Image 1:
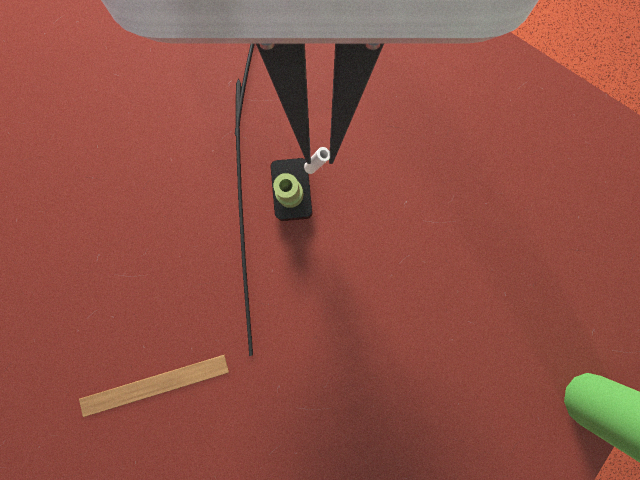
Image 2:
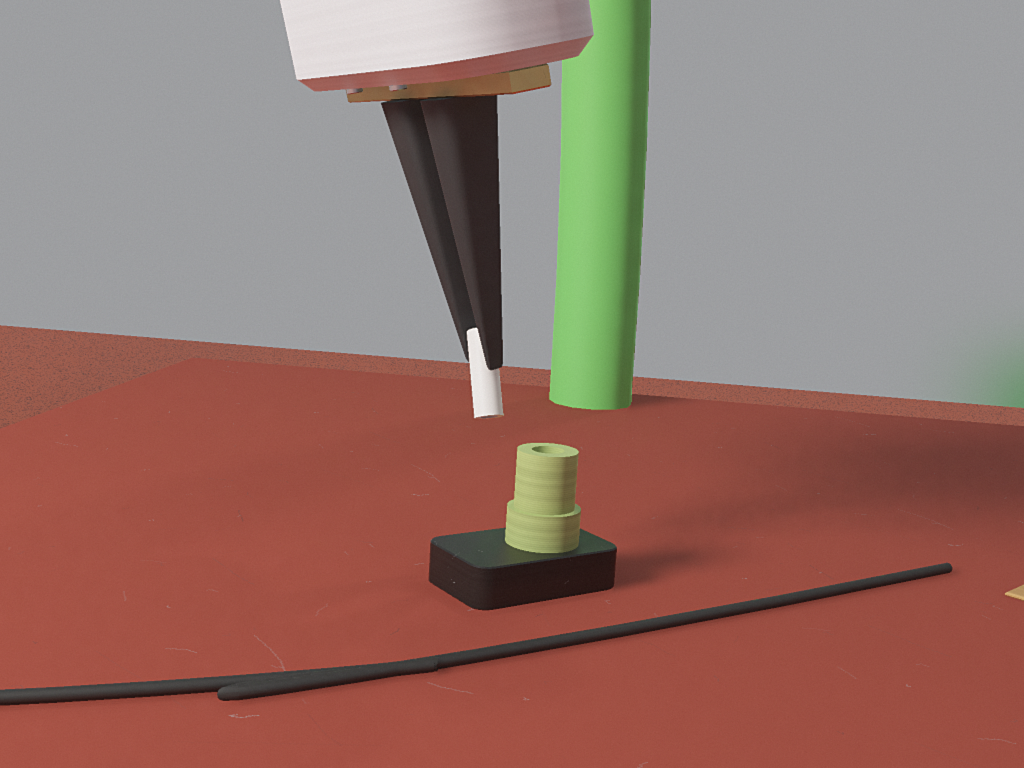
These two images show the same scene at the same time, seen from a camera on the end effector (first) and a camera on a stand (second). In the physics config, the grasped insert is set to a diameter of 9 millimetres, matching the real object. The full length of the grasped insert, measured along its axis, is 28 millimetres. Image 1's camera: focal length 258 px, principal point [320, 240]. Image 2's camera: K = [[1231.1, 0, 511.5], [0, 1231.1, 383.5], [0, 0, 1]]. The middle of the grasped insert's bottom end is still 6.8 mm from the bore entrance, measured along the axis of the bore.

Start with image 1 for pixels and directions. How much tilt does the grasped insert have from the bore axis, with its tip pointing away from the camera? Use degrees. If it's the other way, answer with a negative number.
+7

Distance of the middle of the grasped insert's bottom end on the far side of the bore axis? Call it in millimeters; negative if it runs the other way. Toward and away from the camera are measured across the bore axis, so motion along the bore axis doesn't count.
+5.9

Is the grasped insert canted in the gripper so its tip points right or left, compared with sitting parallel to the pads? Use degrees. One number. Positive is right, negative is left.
-20

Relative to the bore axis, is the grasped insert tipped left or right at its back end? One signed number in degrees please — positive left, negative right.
-19

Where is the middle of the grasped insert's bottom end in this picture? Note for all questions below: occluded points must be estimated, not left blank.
[310, 167]

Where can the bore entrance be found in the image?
[285, 185]

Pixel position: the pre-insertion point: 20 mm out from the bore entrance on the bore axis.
[281, 177]

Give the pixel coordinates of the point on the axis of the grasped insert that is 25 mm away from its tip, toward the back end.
[322, 155]

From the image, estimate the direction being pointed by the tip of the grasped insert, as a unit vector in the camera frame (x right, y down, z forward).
[-0.35, 0.05, 0.94]

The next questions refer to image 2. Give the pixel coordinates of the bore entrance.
[548, 449]

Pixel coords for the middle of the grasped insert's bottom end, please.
[489, 416]

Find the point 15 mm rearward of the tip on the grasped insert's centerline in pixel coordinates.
[484, 369]

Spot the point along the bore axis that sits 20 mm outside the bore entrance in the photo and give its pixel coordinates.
[552, 385]

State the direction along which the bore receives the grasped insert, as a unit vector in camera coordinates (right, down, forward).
[-0.06, 0.98, 0.17]

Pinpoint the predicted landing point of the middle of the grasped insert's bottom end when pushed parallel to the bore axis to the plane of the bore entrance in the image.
[487, 438]

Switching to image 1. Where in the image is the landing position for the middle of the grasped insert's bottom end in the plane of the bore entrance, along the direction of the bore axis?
[310, 170]

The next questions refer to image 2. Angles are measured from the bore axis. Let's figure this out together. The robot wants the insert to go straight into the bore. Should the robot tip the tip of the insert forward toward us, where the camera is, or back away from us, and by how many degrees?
Back away from us, 19 degrees.

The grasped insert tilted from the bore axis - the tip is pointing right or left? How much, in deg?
Right, 9°

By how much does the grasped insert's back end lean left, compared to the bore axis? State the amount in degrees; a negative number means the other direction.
+9
